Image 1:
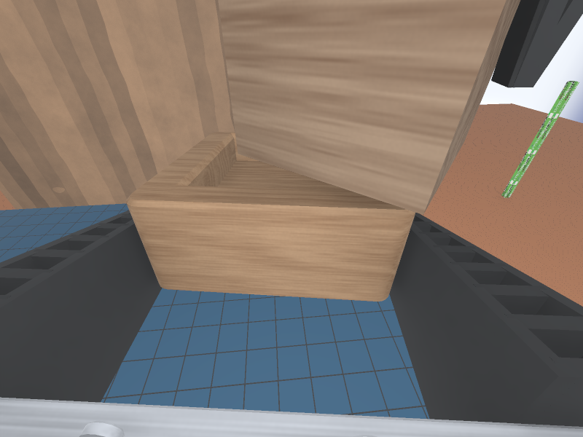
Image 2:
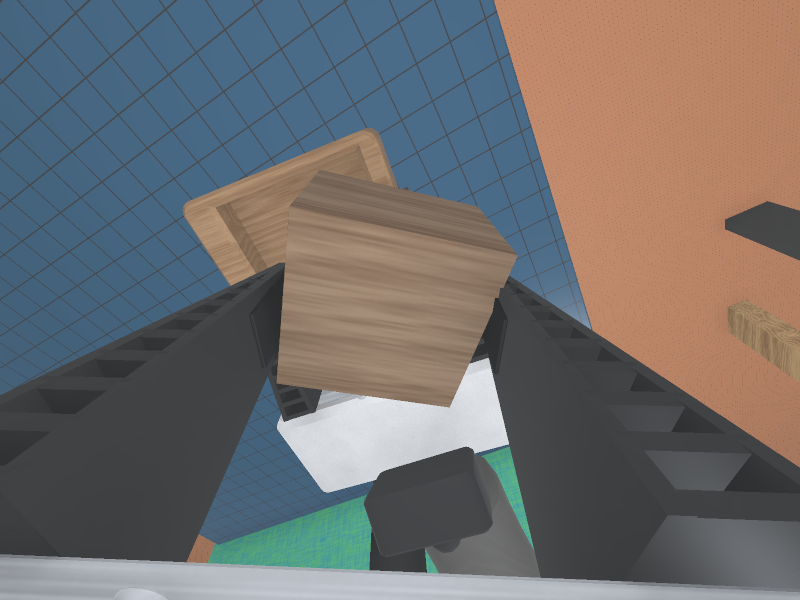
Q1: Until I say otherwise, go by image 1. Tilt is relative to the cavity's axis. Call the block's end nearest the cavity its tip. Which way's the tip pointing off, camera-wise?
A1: Away from the camera.
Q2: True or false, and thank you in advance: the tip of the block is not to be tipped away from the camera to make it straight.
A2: True
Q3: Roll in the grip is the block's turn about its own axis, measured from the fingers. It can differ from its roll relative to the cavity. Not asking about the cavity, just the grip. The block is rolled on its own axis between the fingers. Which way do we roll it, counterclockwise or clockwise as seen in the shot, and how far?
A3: Counterclockwise, 13°
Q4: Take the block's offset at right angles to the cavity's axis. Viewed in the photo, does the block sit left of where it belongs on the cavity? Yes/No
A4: No
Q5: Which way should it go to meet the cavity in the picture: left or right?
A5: Left
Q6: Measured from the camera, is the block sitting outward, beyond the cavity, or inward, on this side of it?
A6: Inward
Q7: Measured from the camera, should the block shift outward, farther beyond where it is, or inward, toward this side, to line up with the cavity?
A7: Outward
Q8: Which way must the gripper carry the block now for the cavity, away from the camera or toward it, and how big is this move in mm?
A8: Away from the camera, 9.3 mm.
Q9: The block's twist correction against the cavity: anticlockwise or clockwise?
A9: The twist correction is anticlockwise.
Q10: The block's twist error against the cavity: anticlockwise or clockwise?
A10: The twist error is clockwise.
